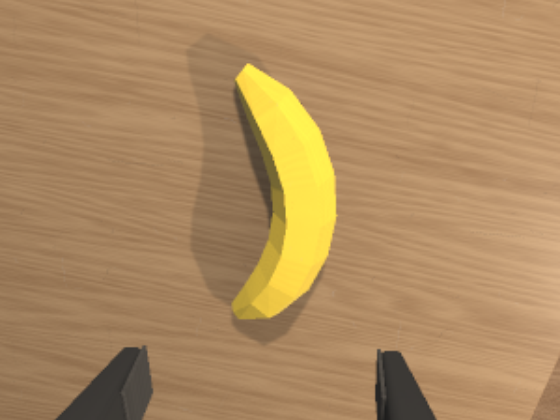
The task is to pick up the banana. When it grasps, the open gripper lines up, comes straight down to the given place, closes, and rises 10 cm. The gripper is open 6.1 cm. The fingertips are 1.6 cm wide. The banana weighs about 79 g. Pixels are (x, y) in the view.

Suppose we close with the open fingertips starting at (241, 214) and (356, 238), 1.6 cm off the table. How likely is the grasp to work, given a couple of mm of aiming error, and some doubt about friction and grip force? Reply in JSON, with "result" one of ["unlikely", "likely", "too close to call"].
{"result": "too close to call"}
